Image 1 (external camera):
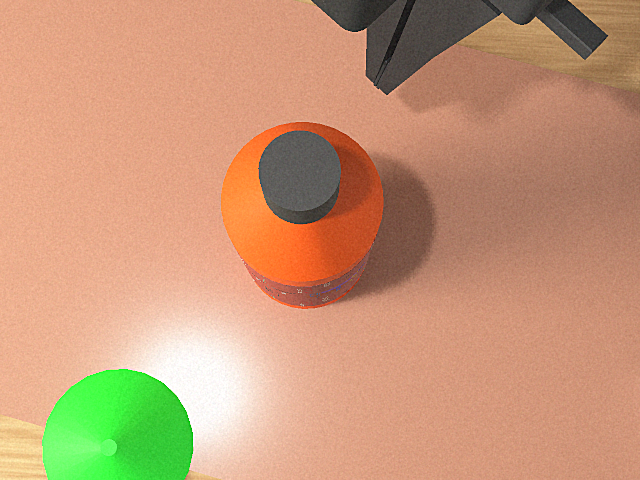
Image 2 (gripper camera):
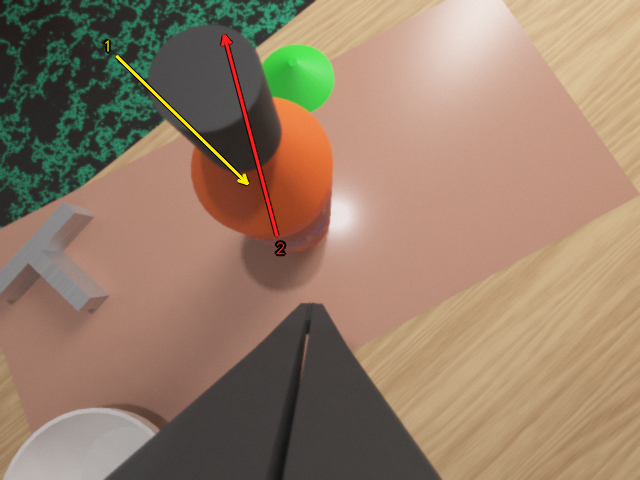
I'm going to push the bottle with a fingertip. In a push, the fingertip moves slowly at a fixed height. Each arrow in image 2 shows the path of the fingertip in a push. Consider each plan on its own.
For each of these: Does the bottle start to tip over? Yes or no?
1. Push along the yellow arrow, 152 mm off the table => Yes
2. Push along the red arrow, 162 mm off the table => Yes
